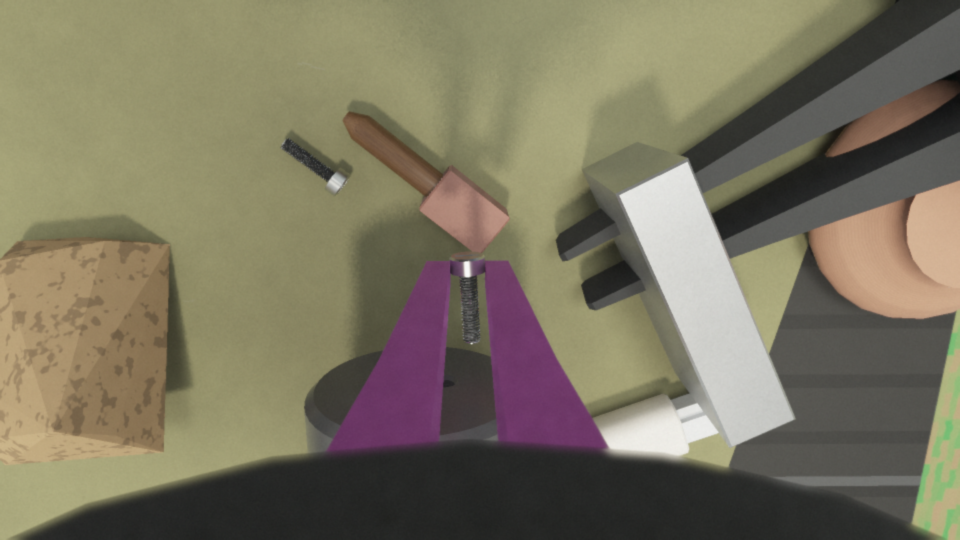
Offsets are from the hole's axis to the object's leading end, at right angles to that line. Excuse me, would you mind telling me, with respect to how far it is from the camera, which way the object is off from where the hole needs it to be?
Too far from the camera
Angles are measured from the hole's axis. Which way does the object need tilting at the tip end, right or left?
Left
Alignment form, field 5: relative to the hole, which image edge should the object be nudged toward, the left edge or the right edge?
Left edge
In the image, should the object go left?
Yes
